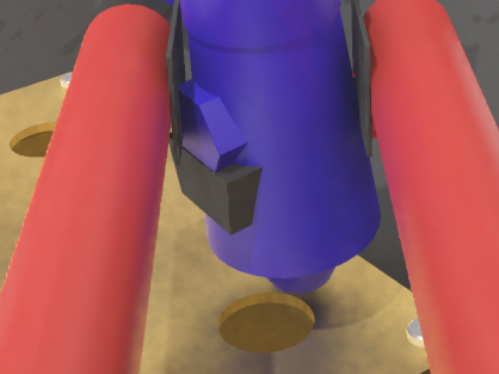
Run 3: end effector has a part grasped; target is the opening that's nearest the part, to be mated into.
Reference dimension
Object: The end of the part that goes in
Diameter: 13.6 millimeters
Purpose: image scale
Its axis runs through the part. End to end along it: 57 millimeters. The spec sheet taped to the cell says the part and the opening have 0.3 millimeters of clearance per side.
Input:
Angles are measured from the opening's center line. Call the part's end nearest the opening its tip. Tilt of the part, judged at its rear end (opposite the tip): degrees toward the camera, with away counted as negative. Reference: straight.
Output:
4°
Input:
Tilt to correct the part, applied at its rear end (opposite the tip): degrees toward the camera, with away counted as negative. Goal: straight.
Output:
-4°
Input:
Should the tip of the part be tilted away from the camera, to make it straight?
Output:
No
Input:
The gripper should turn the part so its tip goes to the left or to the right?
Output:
So the tip goes to the left.
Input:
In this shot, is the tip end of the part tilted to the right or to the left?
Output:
It's tilted to the right.
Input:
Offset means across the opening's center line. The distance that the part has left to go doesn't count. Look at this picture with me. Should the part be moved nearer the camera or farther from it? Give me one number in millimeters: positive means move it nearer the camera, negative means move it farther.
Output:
+7 mm
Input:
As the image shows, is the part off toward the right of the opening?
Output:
Yes
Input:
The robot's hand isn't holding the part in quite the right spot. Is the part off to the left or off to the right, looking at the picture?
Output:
It's off to the right.
